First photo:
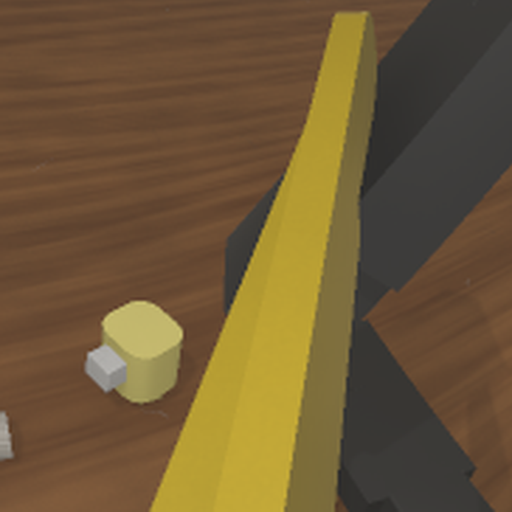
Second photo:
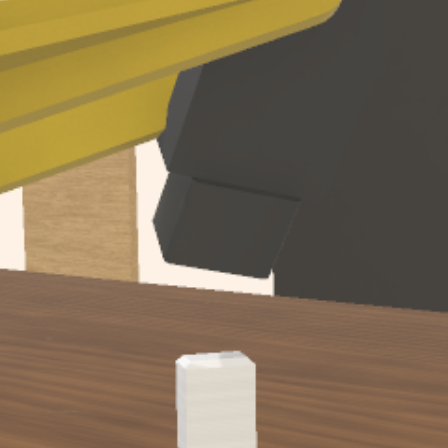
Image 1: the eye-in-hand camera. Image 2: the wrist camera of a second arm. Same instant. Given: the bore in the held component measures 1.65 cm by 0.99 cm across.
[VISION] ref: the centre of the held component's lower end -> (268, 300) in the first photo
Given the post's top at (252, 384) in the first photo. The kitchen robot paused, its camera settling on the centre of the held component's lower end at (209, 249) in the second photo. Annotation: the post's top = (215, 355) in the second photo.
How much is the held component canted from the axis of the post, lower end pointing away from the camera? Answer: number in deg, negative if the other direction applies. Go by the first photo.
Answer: -17

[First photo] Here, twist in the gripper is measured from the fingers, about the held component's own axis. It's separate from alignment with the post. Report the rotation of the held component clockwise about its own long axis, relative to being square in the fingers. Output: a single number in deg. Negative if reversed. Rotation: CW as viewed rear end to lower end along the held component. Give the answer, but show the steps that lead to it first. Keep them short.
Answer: Across its lower end, its midline runs from (223, 272) to (312, 325)
Square in the fingers, that would run from (226, 264) to (311, 334)
So it's rolled about 20° counterclockwise
Answer: -20

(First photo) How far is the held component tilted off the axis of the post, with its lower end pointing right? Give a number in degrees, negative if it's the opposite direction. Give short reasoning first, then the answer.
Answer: Lower end at (268, 300)
50 mm back along its center line: (469, 69)
If it were straight, that would be at (334, 32)
The difference has a component of 148.6 px right
At about 7.09 px/mm, that's 148.6 / 7.09 = 21.0 mm
Its rear end leans asin(21.0 / 50) = 25° that way, so its lower end points left
Answer: -25

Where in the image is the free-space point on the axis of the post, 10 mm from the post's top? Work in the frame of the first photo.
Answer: (261, 350)

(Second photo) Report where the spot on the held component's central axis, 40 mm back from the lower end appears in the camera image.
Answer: (272, 85)

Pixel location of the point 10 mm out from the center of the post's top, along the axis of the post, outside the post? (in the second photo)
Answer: (214, 311)

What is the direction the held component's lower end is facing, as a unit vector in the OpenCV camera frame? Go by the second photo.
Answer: [-0.32, 0.81, 0.50]

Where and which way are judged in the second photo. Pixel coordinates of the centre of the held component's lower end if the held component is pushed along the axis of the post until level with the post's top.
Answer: (211, 355)

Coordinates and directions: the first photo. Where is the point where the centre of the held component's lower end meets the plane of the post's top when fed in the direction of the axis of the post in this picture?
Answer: (248, 386)
